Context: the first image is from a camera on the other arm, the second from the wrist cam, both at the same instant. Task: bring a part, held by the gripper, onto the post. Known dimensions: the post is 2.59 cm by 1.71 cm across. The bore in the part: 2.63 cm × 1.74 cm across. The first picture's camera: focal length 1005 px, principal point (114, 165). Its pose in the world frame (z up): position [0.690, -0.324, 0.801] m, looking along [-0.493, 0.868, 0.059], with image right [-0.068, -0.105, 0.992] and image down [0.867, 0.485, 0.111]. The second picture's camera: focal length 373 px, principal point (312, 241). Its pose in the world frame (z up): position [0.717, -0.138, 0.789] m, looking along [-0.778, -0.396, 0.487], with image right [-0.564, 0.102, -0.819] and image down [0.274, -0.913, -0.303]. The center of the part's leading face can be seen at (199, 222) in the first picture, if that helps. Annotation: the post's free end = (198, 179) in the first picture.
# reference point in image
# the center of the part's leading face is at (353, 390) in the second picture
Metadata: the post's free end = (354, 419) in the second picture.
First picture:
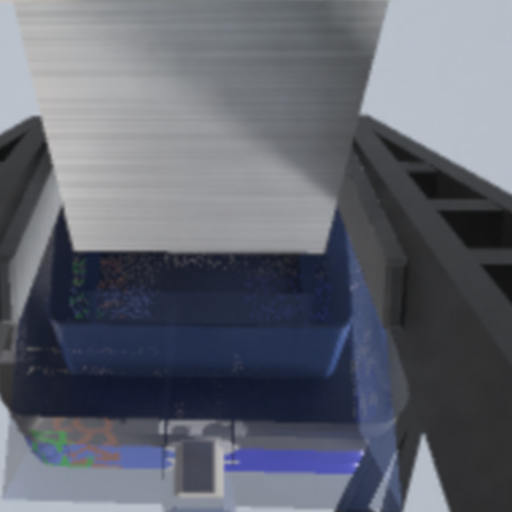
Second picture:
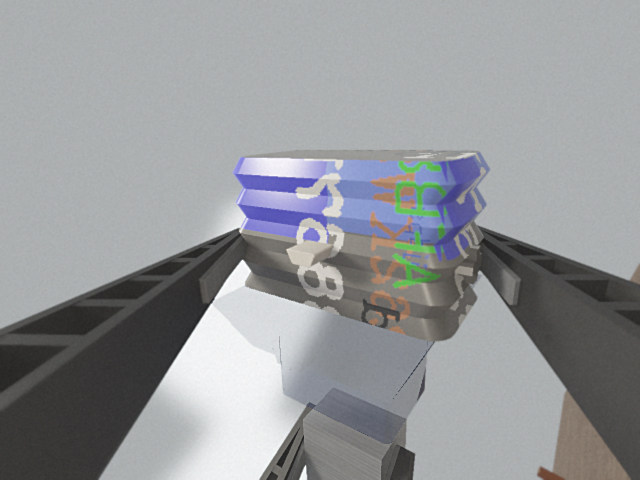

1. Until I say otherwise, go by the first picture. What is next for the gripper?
It's lined up and straight, so guide it straight on.
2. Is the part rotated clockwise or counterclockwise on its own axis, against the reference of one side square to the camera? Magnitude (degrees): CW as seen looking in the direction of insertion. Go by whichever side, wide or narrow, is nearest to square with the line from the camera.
0 degrees
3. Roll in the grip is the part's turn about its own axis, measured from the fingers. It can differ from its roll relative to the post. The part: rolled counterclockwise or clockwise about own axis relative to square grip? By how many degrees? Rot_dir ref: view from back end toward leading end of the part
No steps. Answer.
30 degrees clockwise
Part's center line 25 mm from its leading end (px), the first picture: (199, 301)
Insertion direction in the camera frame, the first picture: [-0.07, -0.50, -0.86]
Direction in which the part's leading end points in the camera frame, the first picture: [-0.07, -0.49, -0.87]
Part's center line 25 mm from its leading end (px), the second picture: (352, 313)
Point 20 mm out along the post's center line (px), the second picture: (353, 362)
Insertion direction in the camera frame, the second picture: [0.04, 0.95, 0.30]
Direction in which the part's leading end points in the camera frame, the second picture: [0.04, 0.95, 0.30]
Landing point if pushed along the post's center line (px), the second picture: (353, 419)
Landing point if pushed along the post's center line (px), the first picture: (199, 180)
